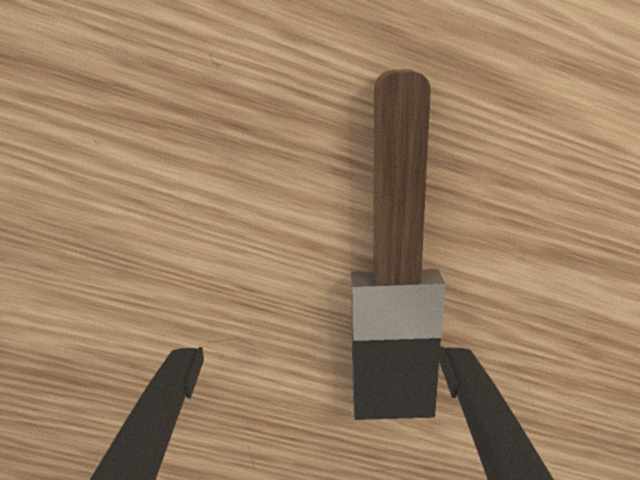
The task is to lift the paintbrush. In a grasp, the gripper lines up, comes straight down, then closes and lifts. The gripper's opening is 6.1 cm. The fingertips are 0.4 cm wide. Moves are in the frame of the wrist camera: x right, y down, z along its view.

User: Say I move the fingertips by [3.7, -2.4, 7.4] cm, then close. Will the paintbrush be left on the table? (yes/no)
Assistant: no
